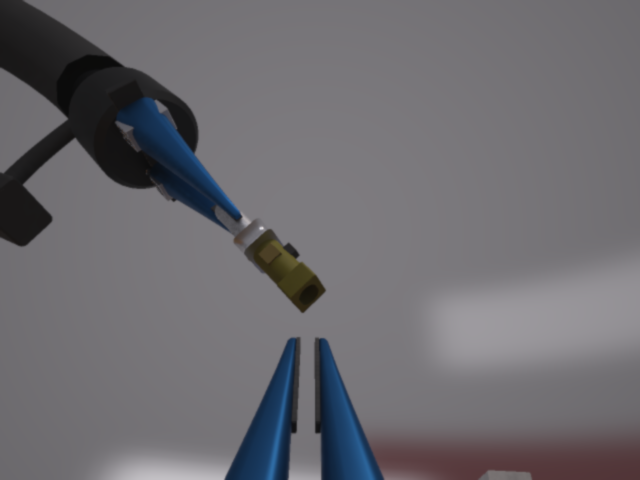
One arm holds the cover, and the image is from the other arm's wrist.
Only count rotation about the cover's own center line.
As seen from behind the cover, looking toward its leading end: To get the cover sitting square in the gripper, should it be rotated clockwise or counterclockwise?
Counterclockwise
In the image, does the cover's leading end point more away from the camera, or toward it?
Toward
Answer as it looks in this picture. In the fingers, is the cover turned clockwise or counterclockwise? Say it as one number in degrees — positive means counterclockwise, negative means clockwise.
+10.7
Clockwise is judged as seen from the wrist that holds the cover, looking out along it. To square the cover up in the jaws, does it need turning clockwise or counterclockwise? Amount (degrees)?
10.7° counterclockwise
